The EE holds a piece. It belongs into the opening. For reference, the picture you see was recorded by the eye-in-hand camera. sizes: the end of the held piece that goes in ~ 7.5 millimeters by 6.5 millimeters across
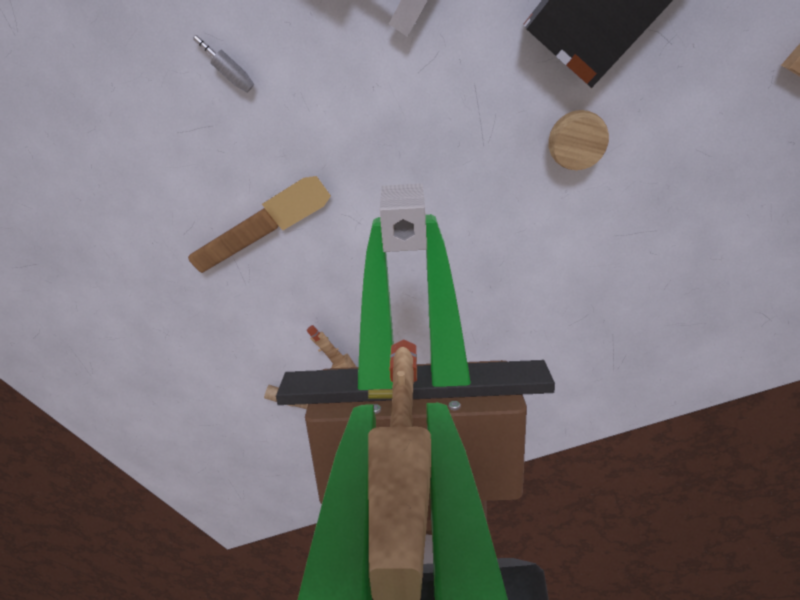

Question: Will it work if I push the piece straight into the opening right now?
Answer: Not yet. Tilt the piece's rear end 3 deg away from the camera, pivoting on its tip. Move the piece 4 mm towards the camera. Then slide it straight in.
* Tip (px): x=404, y=349
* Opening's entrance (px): x=403, y=230
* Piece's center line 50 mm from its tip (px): x=398, y=513
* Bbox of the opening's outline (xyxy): [393, 219, 414, 240]
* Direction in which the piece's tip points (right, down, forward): [0.03, -0.50, 0.87]
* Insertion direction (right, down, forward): [0.00, -0.55, 0.84]
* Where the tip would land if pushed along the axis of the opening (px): x=403, y=239
